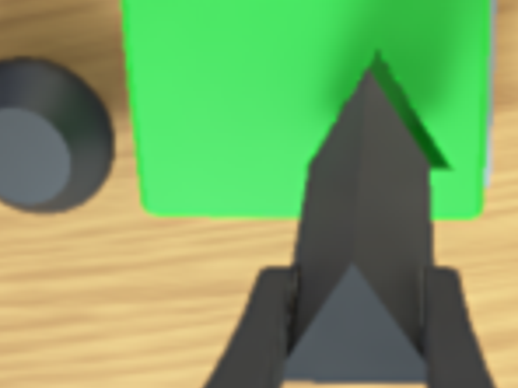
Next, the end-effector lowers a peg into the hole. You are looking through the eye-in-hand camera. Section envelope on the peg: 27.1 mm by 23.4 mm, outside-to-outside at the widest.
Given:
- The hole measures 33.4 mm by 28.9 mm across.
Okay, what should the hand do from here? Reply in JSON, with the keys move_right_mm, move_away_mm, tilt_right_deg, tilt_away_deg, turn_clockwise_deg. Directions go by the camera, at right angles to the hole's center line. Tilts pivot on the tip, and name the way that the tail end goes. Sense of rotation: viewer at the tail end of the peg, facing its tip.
{"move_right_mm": 2.1, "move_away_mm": 3.1, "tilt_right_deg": 0, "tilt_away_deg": 0, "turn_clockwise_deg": 0}
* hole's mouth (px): (378, 131)
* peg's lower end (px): (368, 133)
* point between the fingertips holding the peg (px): (359, 274)
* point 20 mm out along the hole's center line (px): (376, 171)
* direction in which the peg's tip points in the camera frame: [0.00, -0.29, 0.96]
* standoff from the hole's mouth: 8.2 mm
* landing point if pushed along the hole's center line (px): (369, 118)
